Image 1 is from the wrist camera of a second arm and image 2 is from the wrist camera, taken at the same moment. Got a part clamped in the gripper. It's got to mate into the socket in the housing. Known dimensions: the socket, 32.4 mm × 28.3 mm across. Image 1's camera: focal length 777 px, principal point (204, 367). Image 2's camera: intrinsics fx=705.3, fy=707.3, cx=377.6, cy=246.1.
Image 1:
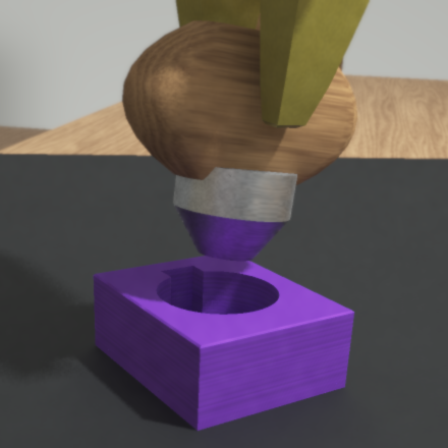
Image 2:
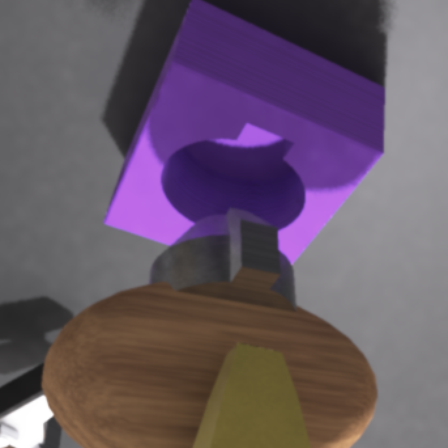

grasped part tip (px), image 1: (225, 254)
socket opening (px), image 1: (217, 291)
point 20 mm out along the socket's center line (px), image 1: (221, 205)
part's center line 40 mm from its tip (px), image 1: (252, 63)
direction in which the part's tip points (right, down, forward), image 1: [-0.13, 0.94, 0.32]
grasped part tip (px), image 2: (223, 235)
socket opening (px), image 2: (234, 191)
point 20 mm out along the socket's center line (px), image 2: (217, 274)
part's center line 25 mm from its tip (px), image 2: (223, 352)
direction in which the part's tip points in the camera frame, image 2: [-0.13, -0.80, 0.58]
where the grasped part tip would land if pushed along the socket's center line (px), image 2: (230, 198)
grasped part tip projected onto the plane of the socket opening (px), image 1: (223, 294)

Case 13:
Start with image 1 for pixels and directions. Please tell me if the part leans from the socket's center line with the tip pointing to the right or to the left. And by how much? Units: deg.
left, 5 degrees

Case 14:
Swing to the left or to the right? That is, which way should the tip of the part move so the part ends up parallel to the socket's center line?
right

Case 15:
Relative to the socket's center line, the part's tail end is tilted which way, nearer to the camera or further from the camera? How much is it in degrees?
further, 7 degrees

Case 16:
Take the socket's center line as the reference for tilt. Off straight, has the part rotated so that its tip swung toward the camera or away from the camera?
Toward the camera

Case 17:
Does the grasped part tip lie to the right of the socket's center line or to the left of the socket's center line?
right

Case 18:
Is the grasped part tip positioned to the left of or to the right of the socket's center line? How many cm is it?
right, 0.1 cm

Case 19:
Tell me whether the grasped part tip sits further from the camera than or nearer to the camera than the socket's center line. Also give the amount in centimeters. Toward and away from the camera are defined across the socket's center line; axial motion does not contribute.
nearer, 0.2 cm

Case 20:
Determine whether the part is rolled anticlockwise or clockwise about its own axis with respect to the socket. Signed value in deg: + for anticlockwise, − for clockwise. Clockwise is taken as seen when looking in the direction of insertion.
0

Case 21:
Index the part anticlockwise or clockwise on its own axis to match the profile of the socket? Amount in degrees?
0 degrees
